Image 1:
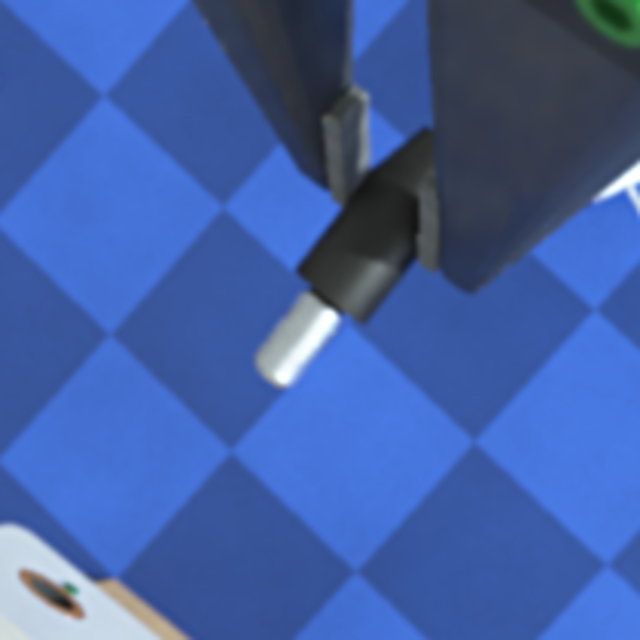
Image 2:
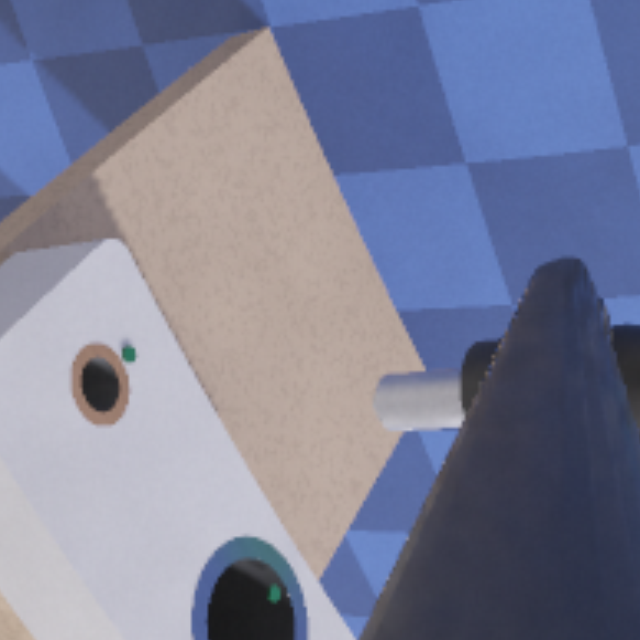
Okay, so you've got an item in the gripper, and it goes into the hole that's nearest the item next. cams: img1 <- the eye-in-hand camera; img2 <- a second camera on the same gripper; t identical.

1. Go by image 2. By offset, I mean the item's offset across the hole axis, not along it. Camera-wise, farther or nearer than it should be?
Farther

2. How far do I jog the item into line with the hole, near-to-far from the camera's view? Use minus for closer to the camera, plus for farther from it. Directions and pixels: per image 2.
-3.1 mm

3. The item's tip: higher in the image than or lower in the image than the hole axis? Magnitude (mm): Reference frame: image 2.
Lower, 4.0 mm

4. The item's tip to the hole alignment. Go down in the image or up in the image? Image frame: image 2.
Up

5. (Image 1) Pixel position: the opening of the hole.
(52, 594)

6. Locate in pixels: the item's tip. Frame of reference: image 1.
(268, 376)

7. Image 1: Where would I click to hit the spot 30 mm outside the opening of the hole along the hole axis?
(211, 377)

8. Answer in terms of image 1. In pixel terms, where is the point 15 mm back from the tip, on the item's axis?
(352, 268)

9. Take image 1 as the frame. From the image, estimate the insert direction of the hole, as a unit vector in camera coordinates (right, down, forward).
[-0.59, 0.80, 0.05]

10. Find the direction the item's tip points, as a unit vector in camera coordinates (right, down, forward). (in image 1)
[-0.61, 0.79, 0.06]

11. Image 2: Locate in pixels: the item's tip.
(383, 402)

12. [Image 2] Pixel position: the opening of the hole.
(100, 384)

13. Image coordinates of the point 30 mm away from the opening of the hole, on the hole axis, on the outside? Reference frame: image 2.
(325, 366)

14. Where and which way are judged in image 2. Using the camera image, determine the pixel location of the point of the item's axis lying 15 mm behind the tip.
(526, 391)

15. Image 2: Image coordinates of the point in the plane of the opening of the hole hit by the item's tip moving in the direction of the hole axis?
(124, 420)

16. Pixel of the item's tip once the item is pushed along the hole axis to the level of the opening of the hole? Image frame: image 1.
(87, 622)
